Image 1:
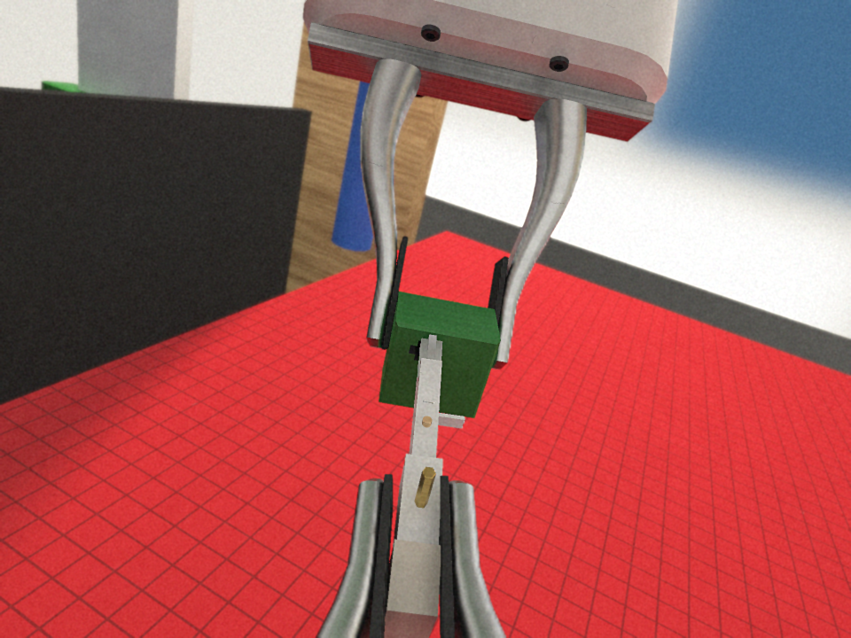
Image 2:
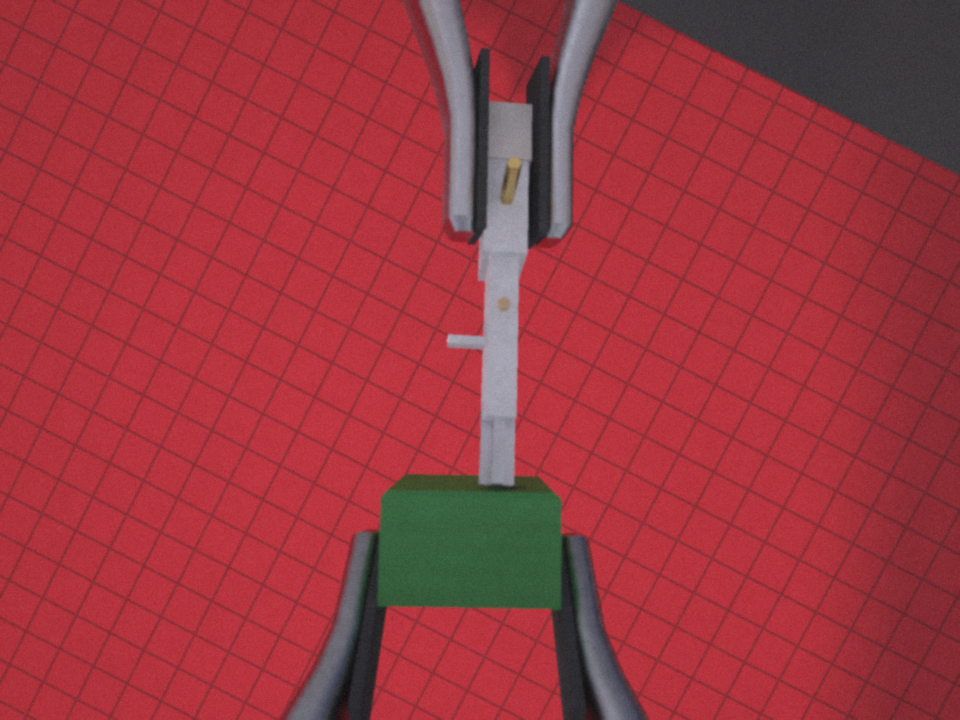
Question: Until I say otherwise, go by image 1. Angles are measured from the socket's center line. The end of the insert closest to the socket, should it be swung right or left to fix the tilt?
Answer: It should be swung left.

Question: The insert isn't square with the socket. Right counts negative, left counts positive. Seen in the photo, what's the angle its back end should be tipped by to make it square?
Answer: -3°

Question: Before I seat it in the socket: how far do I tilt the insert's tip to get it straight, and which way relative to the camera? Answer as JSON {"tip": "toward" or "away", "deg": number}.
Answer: {"tip": "away", "deg": 12}

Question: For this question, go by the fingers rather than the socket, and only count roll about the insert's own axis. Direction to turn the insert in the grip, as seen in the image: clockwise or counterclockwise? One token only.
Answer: counterclockwise

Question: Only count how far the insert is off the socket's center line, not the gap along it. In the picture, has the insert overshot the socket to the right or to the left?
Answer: It has overshot to the right.

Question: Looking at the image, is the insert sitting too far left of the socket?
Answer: No

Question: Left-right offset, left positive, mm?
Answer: -2 mm

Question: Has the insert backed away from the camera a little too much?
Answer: No
